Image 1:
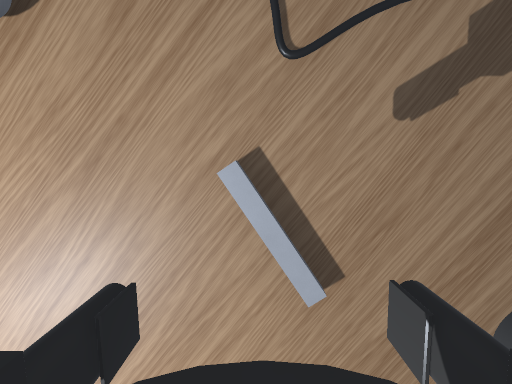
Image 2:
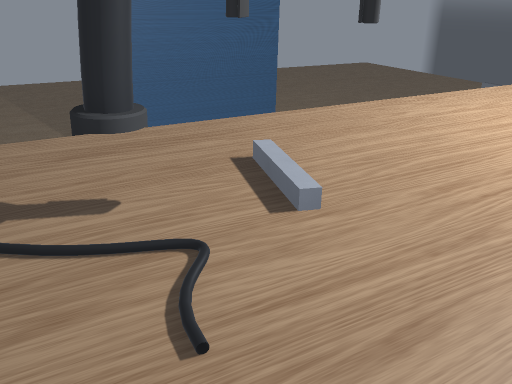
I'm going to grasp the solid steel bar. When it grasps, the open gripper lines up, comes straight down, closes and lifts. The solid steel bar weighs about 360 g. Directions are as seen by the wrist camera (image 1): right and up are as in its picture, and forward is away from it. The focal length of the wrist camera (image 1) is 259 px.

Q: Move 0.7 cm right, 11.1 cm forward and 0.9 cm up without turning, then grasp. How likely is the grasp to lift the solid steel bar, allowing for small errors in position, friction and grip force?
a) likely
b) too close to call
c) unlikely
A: c

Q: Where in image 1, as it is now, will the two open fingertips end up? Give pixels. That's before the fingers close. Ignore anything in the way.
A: [209, 235] and [324, 234]

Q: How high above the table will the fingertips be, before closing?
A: 2.5 cm
